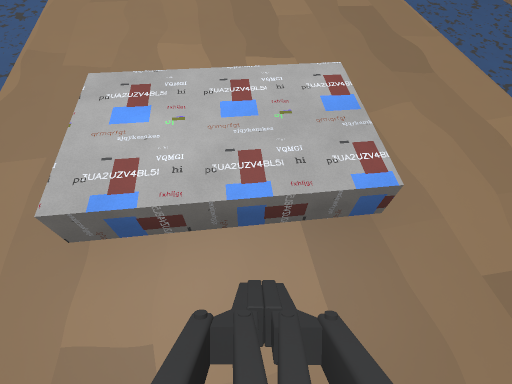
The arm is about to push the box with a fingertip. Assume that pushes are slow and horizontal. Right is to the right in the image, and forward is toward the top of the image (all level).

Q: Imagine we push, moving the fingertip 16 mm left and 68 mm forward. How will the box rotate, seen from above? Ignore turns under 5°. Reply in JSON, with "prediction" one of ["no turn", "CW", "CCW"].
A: {"prediction": "no turn"}

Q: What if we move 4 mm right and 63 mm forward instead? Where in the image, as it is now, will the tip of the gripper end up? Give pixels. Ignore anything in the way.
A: (266, 190)
